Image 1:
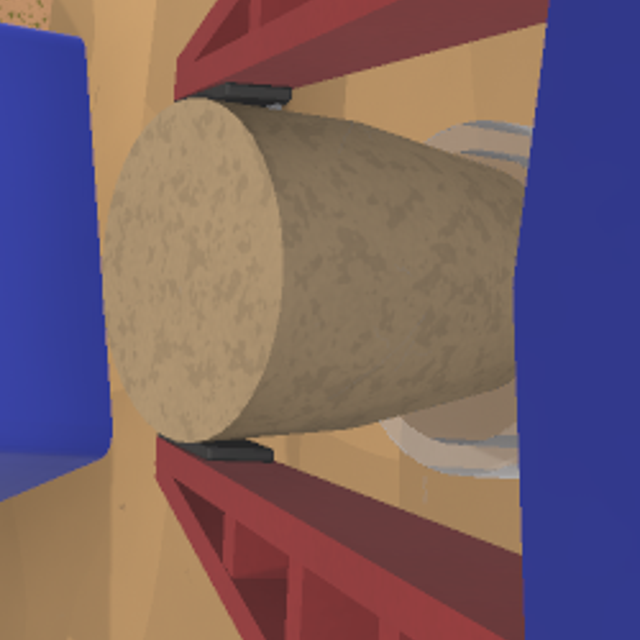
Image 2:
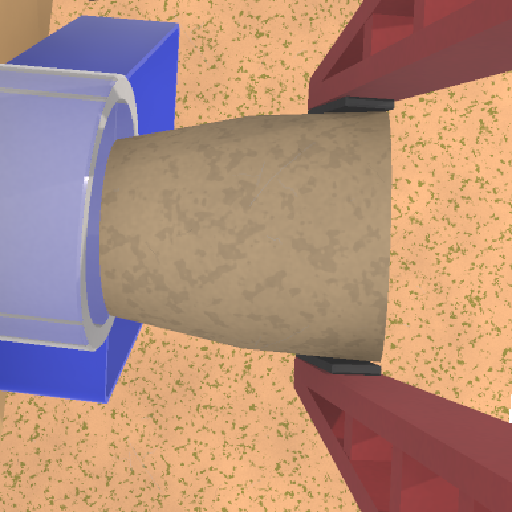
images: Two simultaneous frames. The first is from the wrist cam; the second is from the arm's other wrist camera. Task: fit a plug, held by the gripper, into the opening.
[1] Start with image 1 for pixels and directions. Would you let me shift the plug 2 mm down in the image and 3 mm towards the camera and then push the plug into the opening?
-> Not yet. That move goes the wrong way. Tilt the plug's tail end 4° up in the image, pivoting on its leading end. Move the plug 2 mm down in the image and 3 mm away from the camera. Then slide it straight in.
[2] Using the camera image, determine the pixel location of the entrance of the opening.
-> [459, 296]
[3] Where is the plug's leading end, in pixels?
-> [472, 278]
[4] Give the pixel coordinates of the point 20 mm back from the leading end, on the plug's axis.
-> [317, 273]
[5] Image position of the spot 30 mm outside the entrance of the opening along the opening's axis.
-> [225, 269]
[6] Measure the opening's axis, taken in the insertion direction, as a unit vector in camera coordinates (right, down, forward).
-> [0.90, 0.11, 0.41]
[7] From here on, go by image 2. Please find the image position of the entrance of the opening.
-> [112, 213]
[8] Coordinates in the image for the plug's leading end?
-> [116, 227]
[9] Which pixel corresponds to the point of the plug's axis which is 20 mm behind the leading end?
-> [264, 232]
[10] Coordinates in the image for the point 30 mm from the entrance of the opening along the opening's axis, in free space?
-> [328, 235]
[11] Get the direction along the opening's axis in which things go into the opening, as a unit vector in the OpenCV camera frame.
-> [-0.99, -0.10, 0.12]
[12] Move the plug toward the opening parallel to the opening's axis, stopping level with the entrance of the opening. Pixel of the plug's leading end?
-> [106, 226]
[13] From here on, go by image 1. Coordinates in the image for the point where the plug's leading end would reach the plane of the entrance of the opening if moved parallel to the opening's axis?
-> [482, 280]
